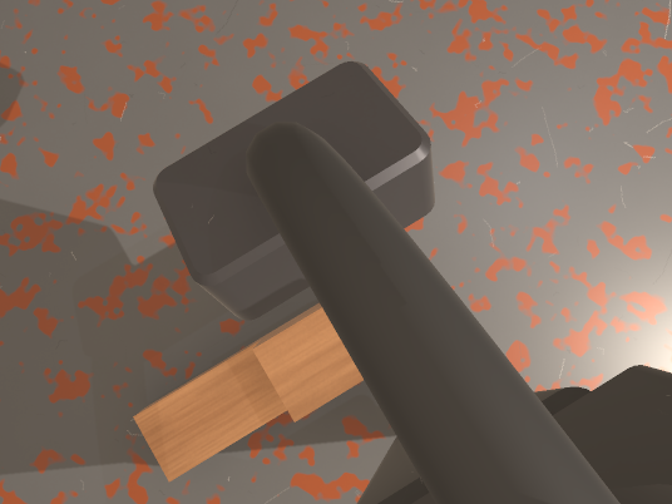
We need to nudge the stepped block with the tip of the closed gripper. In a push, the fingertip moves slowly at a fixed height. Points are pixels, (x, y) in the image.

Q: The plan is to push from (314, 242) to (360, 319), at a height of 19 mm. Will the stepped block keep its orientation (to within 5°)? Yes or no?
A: No
